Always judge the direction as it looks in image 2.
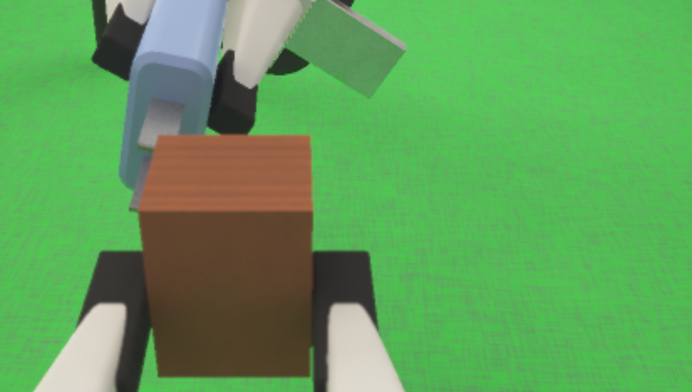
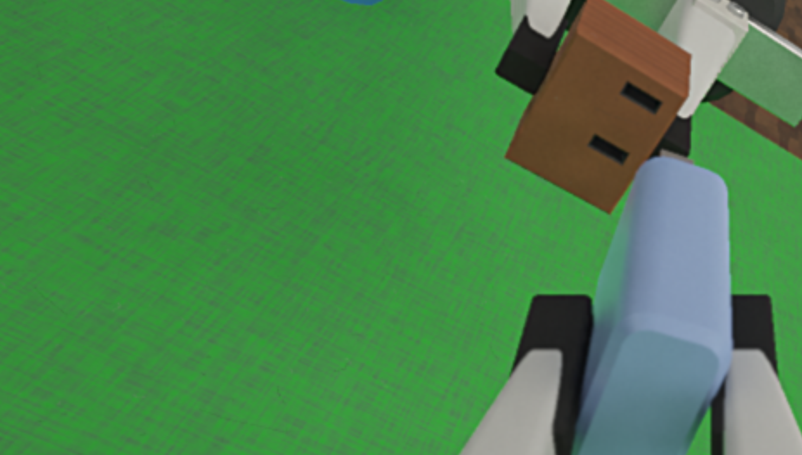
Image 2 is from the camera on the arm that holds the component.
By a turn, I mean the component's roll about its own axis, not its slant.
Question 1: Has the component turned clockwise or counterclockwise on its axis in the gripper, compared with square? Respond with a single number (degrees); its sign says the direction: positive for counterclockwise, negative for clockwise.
-20
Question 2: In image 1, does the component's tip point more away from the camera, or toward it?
Toward
